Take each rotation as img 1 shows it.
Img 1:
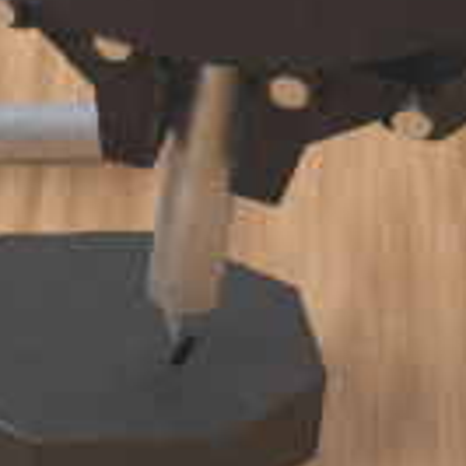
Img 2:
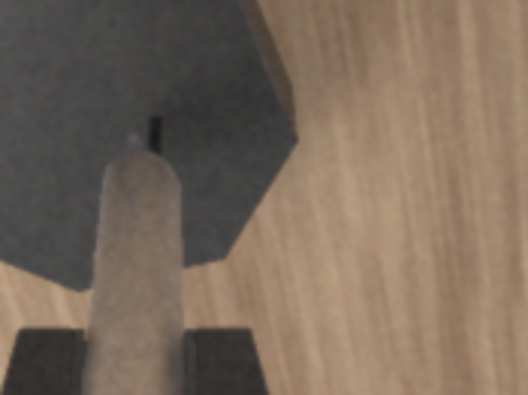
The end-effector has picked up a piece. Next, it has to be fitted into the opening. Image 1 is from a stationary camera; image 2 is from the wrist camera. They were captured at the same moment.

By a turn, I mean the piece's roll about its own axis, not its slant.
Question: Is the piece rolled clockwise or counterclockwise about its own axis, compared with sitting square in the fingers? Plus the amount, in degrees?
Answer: Counterclockwise, 27°

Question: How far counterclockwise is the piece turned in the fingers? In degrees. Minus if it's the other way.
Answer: 27
